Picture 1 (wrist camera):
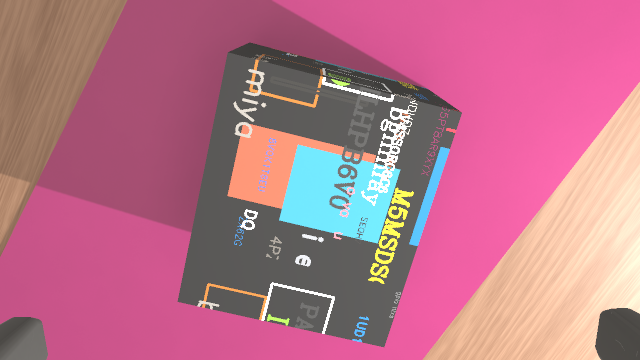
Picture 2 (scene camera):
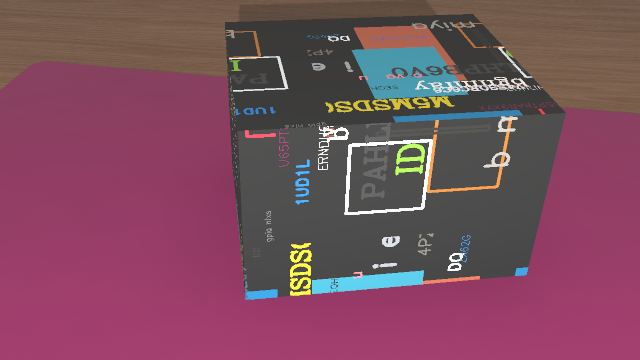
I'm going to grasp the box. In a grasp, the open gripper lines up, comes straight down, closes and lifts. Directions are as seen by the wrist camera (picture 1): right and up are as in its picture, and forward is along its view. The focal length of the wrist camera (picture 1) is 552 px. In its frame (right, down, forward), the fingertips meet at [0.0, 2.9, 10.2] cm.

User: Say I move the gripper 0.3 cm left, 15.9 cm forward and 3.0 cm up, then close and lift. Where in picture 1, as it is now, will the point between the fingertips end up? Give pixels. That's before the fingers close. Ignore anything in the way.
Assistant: [314, 176]

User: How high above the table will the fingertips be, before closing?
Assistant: 2.2 cm

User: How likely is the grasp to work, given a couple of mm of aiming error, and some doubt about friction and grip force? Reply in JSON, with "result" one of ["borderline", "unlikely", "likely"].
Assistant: {"result": "likely"}
